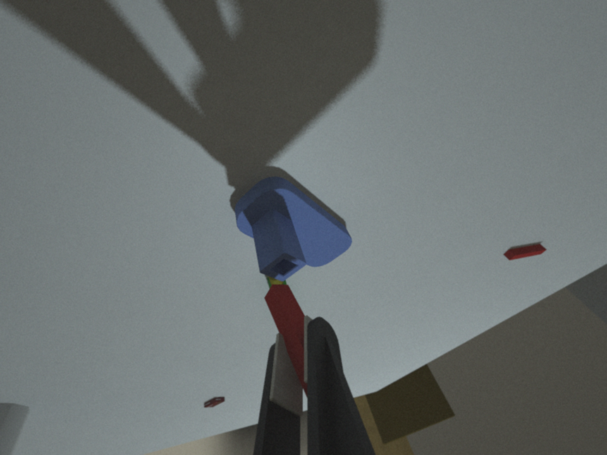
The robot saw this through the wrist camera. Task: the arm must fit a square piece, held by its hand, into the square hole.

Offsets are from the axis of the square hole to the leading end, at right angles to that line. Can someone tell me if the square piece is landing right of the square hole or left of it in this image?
It's landing left of it.

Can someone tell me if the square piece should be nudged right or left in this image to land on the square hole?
It should be nudged right.

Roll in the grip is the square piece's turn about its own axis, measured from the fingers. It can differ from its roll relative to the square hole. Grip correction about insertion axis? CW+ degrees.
+16°

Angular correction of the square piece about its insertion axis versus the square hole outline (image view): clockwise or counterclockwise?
clockwise

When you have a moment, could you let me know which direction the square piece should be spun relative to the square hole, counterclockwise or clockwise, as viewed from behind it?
Clockwise

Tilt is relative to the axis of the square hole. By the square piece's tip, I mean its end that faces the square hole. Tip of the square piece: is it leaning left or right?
Left.

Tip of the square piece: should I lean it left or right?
Right.

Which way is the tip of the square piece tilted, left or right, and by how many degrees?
Left, 11 degrees

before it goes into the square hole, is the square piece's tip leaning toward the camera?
no

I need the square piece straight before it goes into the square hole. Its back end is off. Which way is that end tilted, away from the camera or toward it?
Toward the camera.

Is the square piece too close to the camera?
No.

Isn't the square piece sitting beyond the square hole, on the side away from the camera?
Yes
